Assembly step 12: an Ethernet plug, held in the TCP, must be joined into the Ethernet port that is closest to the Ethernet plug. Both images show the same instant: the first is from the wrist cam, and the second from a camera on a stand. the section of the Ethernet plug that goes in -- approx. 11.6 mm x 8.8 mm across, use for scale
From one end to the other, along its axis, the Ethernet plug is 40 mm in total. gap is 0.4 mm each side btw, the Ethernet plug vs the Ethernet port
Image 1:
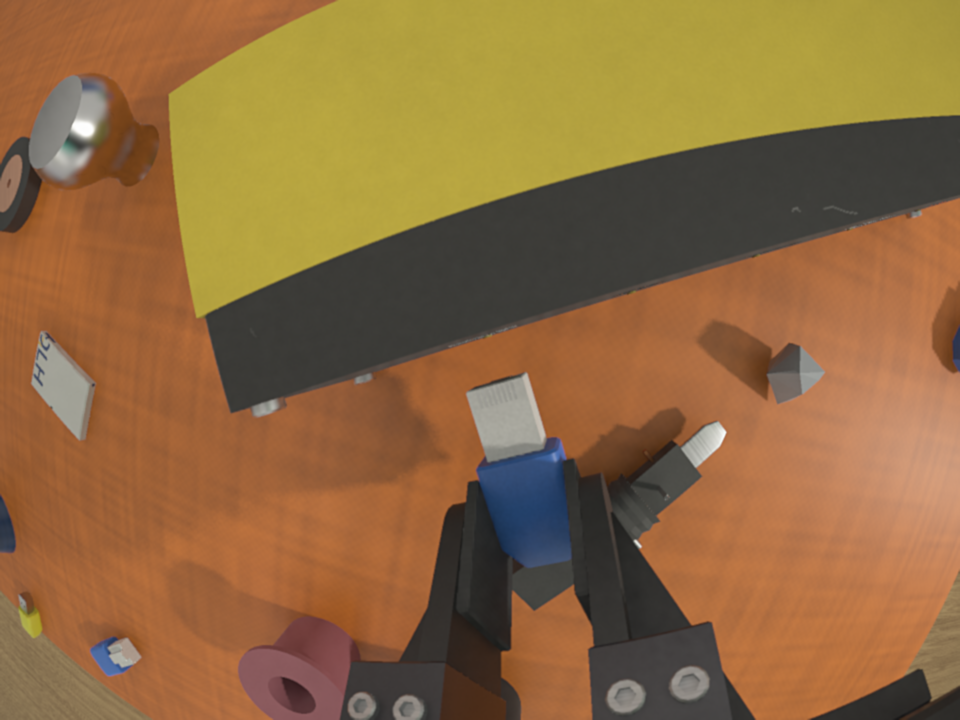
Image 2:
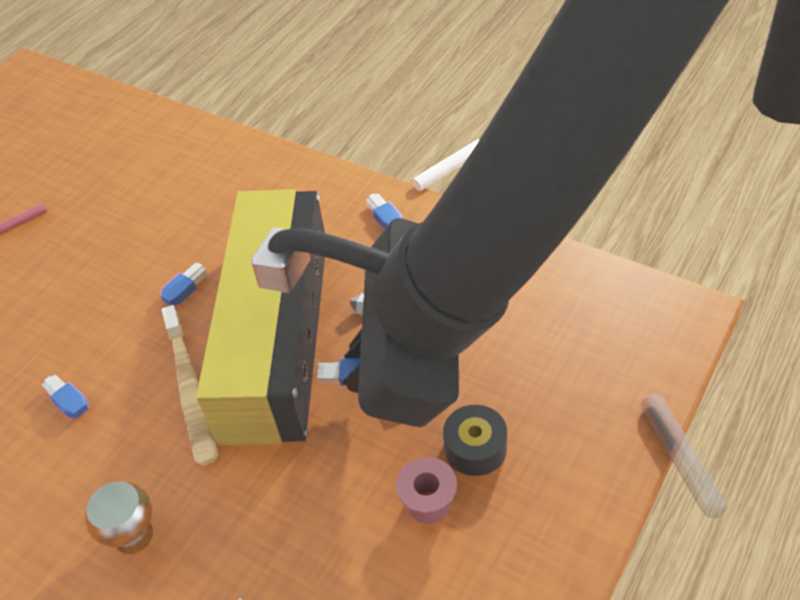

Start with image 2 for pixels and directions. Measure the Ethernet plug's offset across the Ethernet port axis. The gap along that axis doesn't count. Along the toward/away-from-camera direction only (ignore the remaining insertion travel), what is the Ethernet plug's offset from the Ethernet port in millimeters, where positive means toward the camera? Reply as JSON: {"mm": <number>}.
{"mm": -1.4}
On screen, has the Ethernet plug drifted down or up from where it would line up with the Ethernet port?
Down
